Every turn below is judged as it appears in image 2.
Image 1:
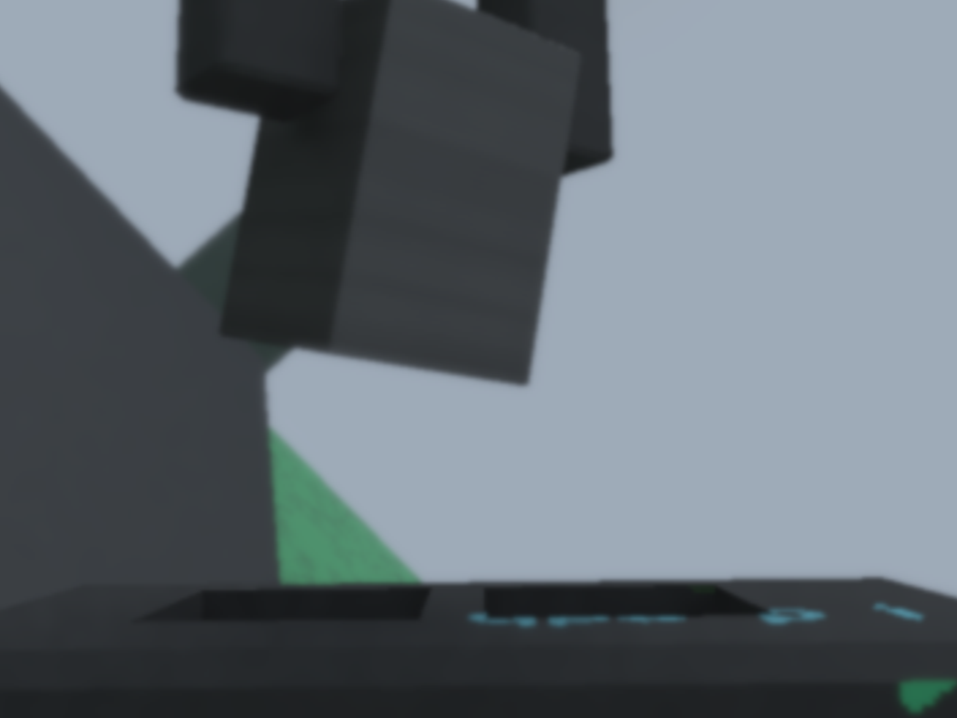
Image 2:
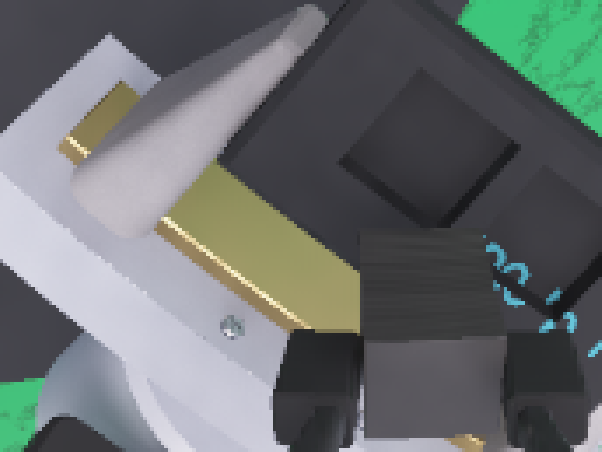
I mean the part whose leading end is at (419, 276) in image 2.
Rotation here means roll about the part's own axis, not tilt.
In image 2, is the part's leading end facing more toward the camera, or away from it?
Away
